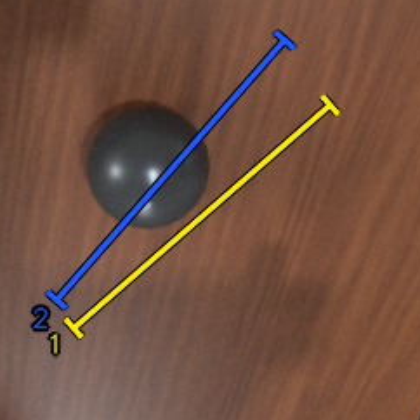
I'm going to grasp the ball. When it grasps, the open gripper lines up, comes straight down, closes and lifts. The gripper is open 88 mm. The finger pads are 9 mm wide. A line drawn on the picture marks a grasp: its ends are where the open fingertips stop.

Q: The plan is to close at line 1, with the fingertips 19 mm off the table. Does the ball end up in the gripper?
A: No
